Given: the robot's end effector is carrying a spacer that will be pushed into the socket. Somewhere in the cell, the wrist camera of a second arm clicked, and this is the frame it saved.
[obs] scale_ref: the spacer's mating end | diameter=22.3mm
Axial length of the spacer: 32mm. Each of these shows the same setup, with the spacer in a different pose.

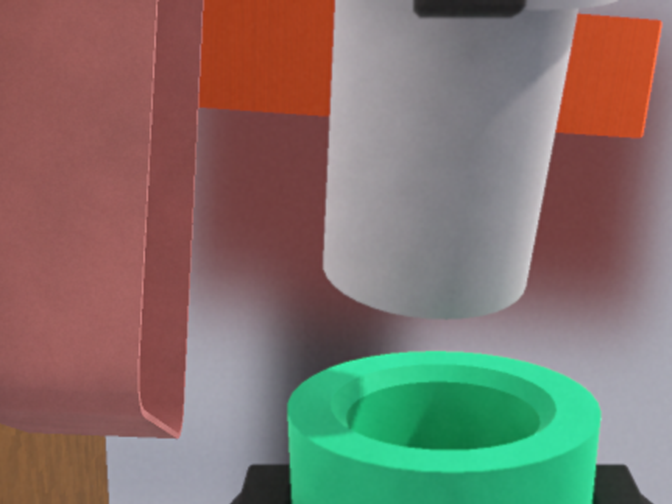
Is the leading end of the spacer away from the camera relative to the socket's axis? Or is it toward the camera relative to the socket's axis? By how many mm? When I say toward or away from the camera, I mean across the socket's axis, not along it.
Away, 0.8 mm

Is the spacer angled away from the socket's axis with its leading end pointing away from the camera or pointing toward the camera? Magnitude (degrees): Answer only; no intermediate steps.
Away, 11°

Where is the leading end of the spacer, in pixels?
(424, 270)

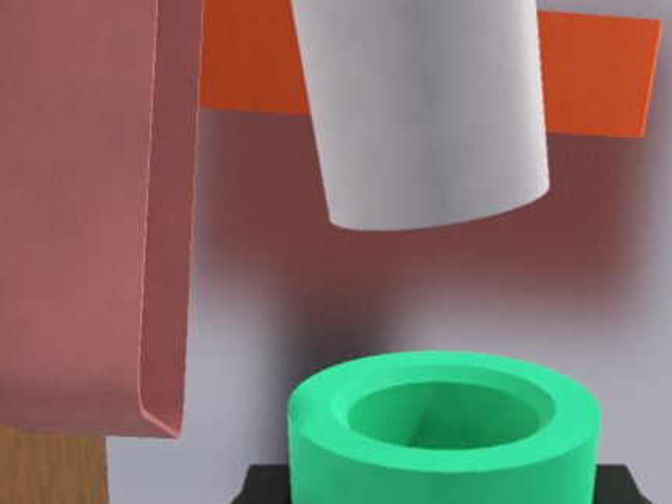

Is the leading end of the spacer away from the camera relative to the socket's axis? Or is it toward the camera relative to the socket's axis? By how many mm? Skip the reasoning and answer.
Toward, 3.8 mm

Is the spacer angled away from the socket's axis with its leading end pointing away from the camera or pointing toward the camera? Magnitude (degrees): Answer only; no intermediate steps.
Away, 1°

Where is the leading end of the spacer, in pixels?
(437, 200)

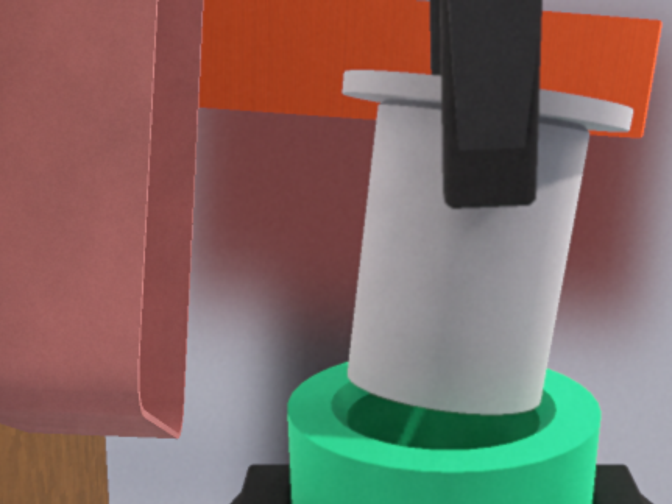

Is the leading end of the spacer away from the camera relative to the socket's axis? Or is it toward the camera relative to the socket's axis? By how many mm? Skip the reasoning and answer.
0.0 mm

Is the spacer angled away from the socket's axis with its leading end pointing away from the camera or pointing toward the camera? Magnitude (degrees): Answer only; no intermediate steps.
Toward, 8°

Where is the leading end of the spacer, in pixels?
(443, 385)

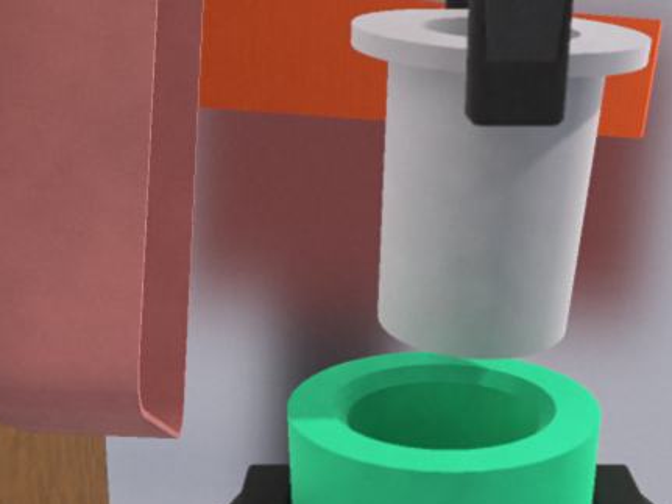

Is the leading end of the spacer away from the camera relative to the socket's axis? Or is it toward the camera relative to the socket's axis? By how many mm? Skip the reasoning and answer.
Away, 7.3 mm

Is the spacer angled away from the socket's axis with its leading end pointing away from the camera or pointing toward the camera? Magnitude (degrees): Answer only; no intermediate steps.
Away, 6°

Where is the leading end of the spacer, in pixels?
(471, 318)

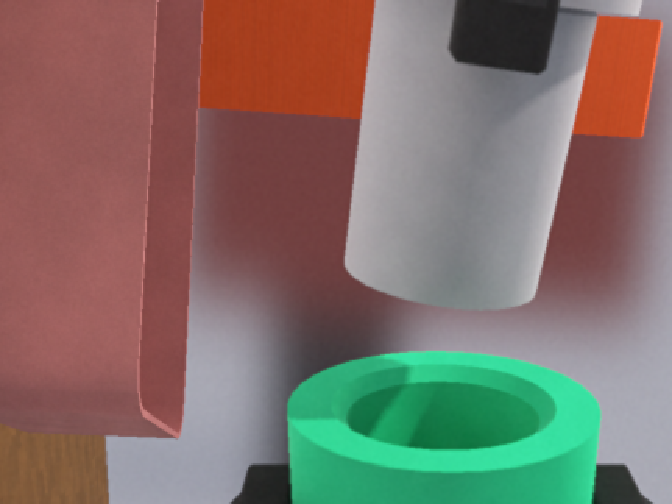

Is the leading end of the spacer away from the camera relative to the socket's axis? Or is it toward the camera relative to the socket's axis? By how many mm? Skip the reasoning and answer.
Away, 5.9 mm

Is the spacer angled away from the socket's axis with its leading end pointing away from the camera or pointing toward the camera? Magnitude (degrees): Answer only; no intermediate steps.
Away, 2°

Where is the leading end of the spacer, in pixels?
(440, 274)

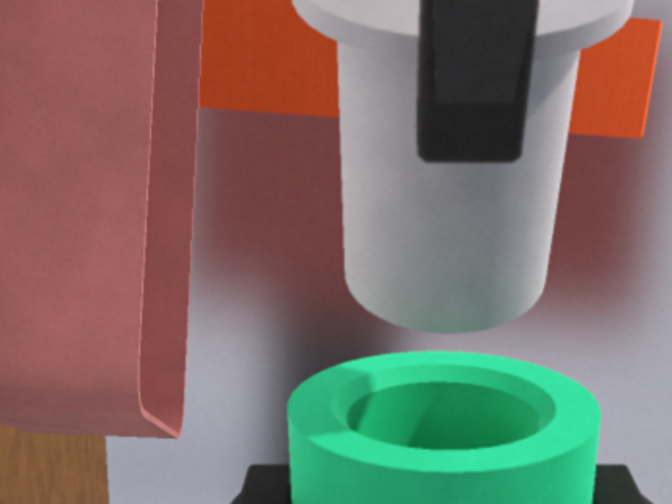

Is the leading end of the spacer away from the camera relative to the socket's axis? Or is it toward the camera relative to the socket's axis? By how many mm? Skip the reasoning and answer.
Away, 2.6 mm

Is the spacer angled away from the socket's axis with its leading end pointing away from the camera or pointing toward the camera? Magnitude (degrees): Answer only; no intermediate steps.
Away, 20°

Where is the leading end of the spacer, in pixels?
(444, 270)

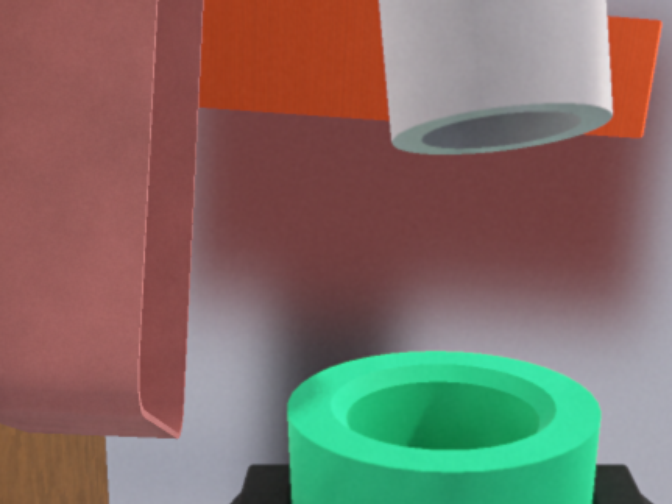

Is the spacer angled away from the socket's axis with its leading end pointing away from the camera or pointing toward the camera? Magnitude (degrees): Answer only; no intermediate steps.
Toward, 18°

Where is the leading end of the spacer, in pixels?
(500, 131)

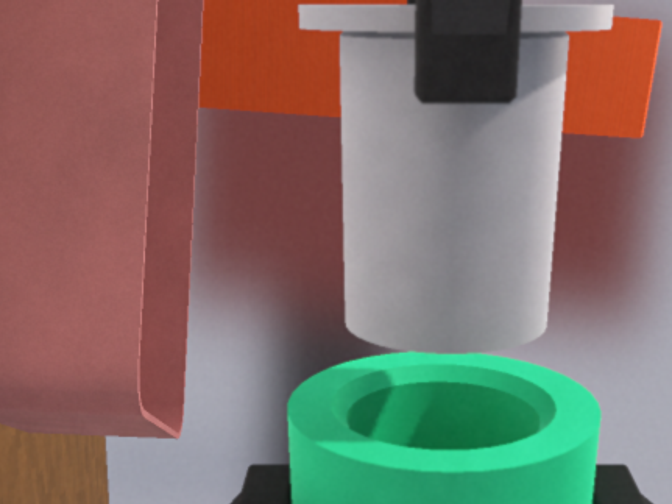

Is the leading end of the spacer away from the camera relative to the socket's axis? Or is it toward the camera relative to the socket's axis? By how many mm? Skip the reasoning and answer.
0.0 mm

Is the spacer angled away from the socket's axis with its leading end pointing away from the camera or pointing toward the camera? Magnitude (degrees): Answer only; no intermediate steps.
0°

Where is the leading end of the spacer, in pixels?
(445, 320)
